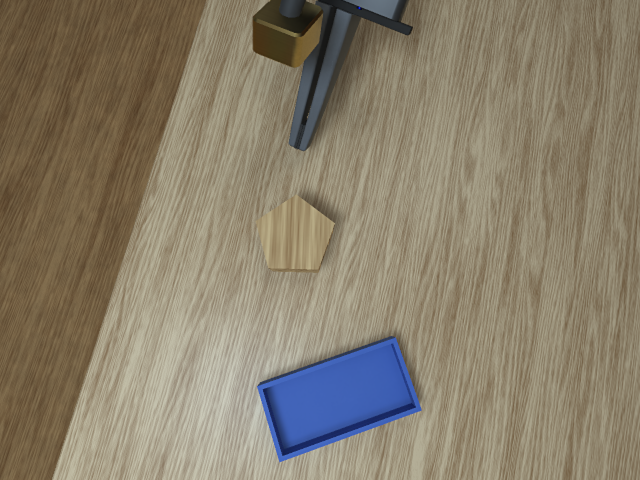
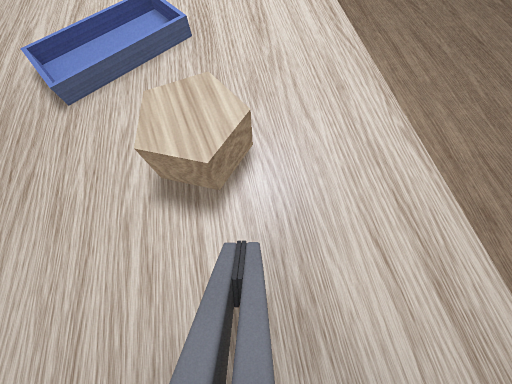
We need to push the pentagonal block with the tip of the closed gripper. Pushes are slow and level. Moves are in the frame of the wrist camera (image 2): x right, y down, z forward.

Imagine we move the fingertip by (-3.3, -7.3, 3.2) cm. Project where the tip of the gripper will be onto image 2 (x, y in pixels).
(195, 129)

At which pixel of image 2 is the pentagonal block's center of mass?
(197, 133)

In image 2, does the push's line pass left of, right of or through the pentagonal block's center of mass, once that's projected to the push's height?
Through it

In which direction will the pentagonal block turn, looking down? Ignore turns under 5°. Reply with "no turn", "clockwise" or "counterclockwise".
no turn

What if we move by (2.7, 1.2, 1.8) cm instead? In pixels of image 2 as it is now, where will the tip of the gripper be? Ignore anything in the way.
(290, 265)

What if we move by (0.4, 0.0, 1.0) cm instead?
(250, 249)

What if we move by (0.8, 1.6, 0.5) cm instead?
(258, 280)

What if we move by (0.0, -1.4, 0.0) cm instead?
(242, 226)
